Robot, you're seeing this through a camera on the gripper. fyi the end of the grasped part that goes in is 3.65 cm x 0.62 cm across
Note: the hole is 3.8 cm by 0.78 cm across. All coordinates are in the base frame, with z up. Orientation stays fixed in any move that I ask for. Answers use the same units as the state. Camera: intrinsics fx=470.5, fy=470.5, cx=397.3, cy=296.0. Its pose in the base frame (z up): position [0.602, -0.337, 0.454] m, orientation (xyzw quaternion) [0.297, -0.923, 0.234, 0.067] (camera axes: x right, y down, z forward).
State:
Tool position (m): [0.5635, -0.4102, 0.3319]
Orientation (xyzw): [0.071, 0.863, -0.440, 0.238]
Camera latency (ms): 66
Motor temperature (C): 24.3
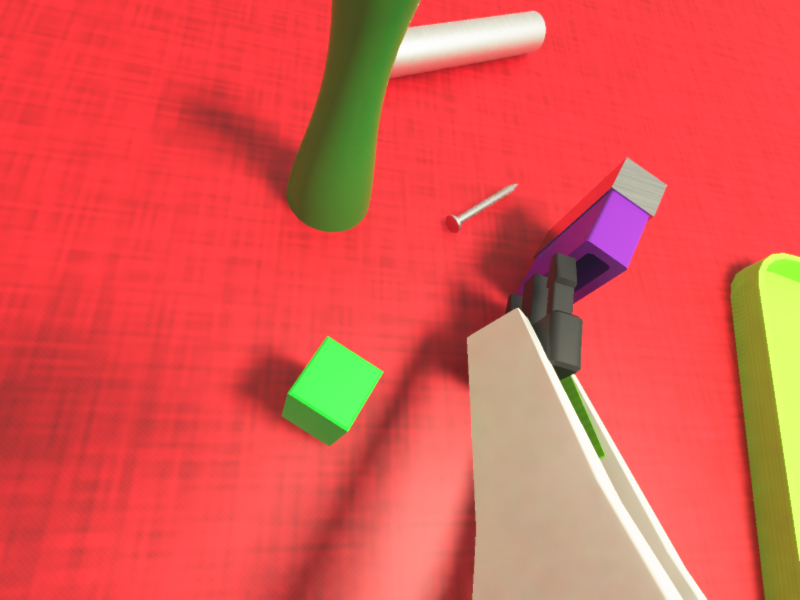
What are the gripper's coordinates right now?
[0.5635, -0.4102, 0.3319]
